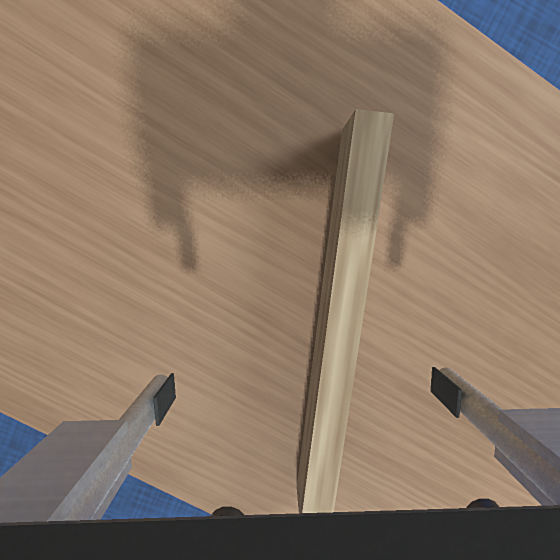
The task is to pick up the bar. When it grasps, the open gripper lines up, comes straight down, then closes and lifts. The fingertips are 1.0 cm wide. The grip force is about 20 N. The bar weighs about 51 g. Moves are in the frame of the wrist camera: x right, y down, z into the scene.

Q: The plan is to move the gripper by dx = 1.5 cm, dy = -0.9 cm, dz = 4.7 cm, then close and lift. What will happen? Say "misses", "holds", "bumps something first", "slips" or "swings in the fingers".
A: holds

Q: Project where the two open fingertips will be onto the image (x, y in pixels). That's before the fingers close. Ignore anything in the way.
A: (233, 337) and (413, 333)

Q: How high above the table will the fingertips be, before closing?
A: 0.6 cm
